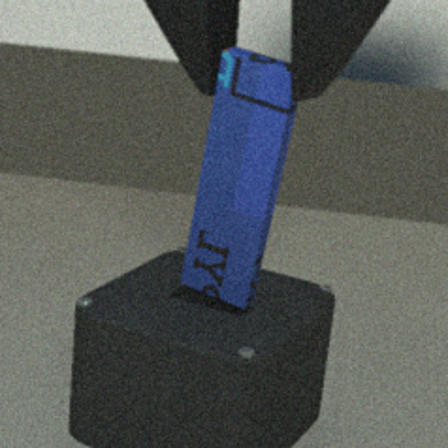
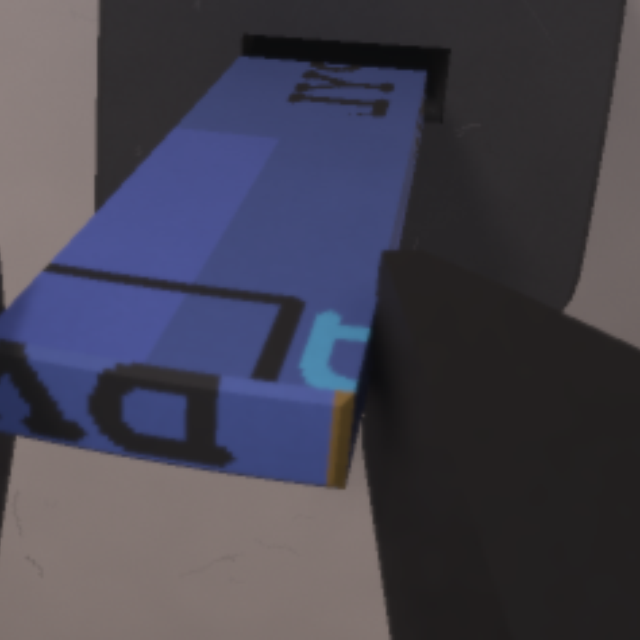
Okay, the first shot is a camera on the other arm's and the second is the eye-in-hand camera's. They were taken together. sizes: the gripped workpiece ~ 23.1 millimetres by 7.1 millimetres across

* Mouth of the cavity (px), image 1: [210, 301]
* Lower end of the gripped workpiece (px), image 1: [216, 293]
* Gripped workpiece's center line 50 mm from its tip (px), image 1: [245, 149]
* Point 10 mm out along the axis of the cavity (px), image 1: [213, 272]
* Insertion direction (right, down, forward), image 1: [-0.09, 0.95, 0.31]
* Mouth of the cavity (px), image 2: [343, 79]
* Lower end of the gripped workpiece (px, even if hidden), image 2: [331, 90]
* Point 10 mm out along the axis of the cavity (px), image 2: [344, 108]
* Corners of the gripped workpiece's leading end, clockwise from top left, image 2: [246, 60], [421, 75], [417, 120], [244, 105]
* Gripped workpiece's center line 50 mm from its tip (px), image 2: [251, 245]
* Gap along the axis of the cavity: 3 mm
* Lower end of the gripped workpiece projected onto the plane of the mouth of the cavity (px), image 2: [331, 82]
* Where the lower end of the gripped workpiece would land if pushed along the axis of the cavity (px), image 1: [215, 301]
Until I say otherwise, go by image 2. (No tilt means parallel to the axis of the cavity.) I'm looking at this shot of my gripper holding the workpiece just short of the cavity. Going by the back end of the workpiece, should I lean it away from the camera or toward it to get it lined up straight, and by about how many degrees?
Away from the camera, 5.4°
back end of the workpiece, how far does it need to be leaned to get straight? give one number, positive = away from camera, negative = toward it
+5.4°
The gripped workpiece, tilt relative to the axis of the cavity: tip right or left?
Right
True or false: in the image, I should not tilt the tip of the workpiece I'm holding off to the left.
False
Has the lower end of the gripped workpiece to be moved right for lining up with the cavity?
Yes
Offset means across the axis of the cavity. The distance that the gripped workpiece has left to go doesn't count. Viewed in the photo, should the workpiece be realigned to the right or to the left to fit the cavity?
Right
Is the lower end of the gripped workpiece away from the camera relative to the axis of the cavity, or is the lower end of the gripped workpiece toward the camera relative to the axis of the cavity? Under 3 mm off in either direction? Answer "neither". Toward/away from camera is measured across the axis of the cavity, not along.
neither
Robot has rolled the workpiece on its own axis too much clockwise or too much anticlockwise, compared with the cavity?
anticlockwise
